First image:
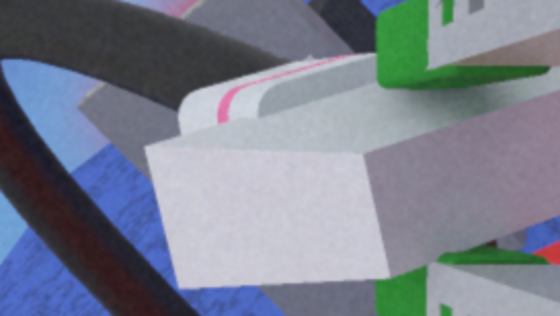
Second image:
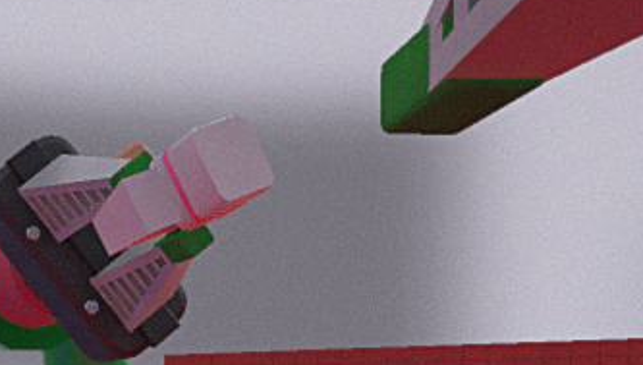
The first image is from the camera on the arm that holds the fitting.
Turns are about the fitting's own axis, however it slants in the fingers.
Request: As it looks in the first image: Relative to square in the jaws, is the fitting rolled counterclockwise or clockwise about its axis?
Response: counterclockwise
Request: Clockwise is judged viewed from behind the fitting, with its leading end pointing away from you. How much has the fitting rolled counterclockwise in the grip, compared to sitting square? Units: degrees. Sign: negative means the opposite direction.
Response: 16
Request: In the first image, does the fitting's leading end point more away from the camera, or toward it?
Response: away
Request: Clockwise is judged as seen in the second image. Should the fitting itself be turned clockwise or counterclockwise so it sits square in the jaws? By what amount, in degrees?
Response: counterclockwise, 16°
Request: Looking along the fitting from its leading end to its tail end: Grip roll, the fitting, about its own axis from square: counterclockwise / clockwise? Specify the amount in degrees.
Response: clockwise, 16°
